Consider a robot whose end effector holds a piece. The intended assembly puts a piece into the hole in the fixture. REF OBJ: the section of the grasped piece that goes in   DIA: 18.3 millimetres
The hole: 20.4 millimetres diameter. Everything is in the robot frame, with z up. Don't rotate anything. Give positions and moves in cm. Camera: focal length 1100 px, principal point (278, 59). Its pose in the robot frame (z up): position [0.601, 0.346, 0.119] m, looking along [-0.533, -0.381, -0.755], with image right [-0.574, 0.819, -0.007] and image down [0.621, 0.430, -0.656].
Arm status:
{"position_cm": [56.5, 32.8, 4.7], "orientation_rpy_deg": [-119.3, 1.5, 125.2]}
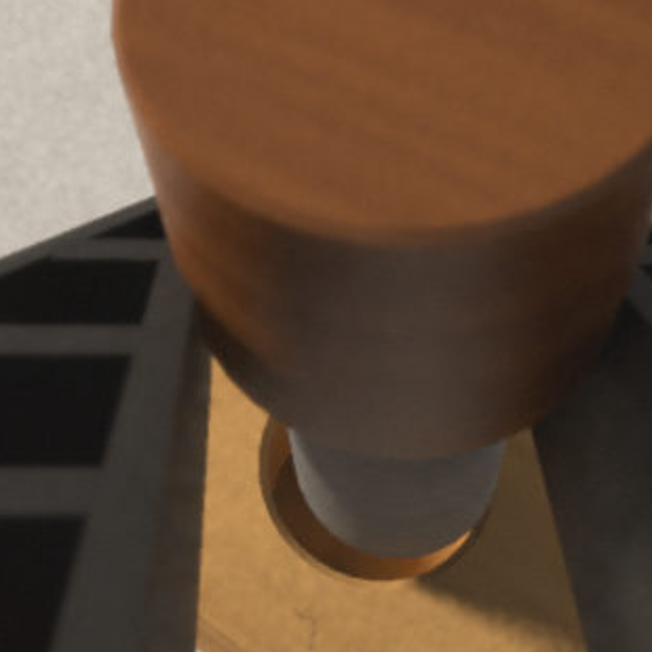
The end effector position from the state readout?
[56.5, 32.8, 4.7]
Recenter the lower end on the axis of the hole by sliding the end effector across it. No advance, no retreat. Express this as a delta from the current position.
[0.0, -0.2, 0.0]
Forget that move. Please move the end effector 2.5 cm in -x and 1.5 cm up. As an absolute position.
[54.0, 32.8, 6.2]
